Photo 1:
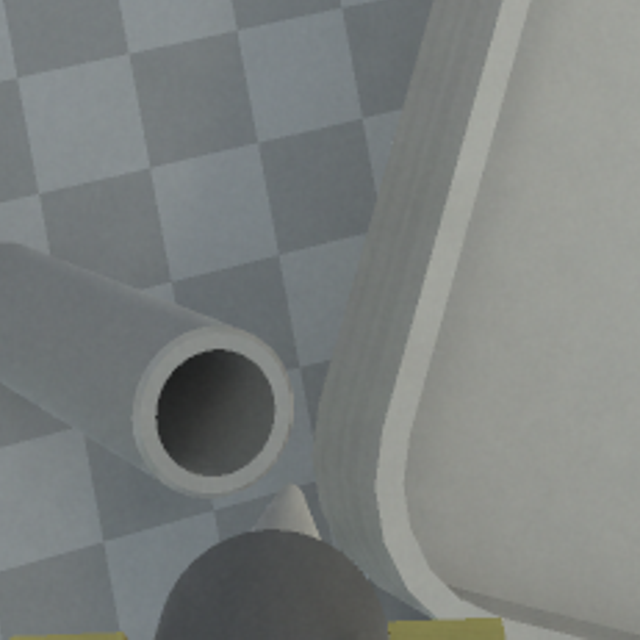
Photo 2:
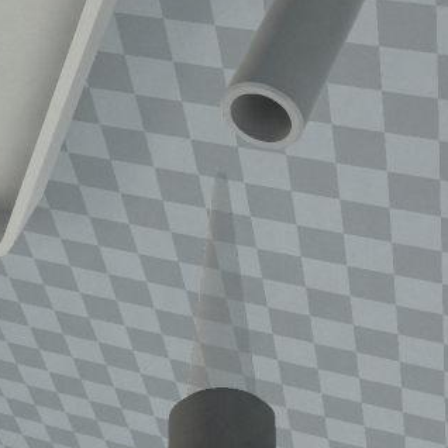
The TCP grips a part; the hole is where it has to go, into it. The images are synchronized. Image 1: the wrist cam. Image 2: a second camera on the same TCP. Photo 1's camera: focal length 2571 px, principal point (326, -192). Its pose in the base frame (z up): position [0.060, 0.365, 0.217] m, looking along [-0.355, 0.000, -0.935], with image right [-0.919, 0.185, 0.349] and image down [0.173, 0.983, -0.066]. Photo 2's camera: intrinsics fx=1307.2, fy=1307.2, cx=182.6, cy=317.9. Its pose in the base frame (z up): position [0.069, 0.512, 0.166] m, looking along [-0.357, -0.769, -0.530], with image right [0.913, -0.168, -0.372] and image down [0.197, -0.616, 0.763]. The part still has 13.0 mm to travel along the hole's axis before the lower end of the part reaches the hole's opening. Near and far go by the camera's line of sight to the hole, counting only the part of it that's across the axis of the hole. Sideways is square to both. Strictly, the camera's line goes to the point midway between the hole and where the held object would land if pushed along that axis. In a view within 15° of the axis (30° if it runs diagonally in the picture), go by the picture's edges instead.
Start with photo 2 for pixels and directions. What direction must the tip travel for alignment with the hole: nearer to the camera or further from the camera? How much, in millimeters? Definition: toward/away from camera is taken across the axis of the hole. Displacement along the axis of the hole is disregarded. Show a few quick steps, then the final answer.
Photo 2: tip at (220, 176), hole at (260, 118)
Photo 1: tip at (290, 496), hole at (216, 412)
Let g be the gap along the axis, d the offset away from photo 2's camera, and s the offset to the right in photo 2
s ≈ -1.1 mm
In photo 2 it looks 8.0 mm out along the axis: 0.75 g + 0.66 d = 8.0
In photo 1 it looks 2.4 mm across the axis (down is positive): -0.98 d + 0.22 s = 2.4
Solving: g = 13.0 mm, d = -2.7 mm
Answer: further, 2.7 mm
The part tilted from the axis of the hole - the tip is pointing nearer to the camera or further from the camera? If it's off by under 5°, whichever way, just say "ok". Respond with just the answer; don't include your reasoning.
further
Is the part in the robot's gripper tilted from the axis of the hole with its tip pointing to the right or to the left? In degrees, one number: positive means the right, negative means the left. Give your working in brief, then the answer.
Tip at (220, 176)
30 mm back along its center line: (221, 397)
If it were straight, that would be at (117, 381)
The difference has a component of 100.1 px to the right
At about 9.74 px/mm, that's 100.1 / 9.74 = 10.3 mm
Its rear end leans asin(10.3 / 30) = 20° that way, so its tip points to the left
Answer: -20
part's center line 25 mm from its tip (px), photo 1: (277, 605)
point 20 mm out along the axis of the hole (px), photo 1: (325, 467)
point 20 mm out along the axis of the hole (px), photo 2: (201, 237)
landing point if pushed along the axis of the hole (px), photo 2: (259, 100)
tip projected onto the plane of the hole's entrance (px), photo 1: (221, 459)
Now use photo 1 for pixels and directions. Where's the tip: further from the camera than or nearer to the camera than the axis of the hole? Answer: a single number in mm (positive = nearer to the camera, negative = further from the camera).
-1.7
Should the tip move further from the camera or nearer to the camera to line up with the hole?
nearer
